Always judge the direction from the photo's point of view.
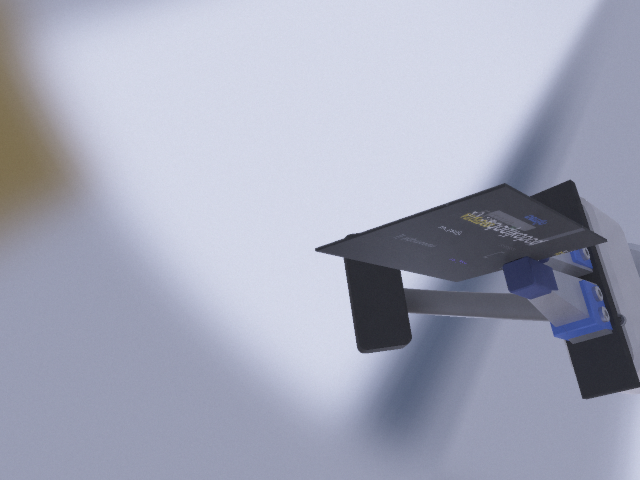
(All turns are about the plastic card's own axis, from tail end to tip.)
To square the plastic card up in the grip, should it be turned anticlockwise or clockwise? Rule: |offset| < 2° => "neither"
anticlockwise

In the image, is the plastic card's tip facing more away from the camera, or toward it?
toward
